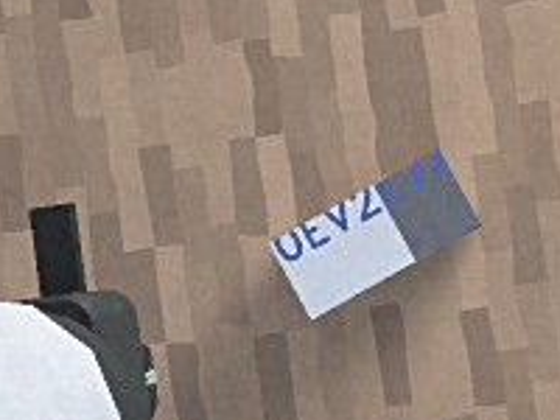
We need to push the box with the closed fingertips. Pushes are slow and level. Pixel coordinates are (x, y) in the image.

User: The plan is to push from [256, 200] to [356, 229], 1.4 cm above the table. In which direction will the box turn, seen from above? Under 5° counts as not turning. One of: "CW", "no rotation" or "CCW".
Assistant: CCW
